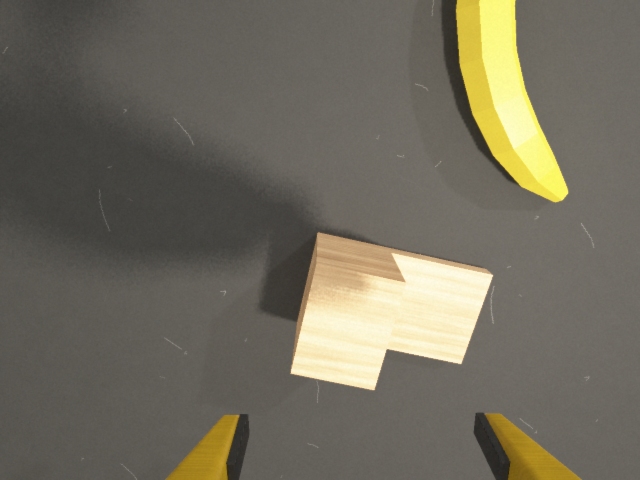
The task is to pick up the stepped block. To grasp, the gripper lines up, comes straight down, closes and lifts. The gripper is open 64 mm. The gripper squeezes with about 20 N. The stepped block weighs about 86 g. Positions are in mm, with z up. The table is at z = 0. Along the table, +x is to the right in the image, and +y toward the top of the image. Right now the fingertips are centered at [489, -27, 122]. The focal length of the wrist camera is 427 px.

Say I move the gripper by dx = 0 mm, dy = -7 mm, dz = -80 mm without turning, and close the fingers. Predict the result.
It's held firmly, and lifts cleanly.

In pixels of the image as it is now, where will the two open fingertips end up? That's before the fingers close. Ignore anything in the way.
[277, 318] and [413, 317]

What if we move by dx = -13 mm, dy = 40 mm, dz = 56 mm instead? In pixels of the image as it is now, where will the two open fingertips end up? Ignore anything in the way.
[69, 462] and [550, 460]

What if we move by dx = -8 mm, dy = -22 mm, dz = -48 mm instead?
[250, 387] and [407, 386]
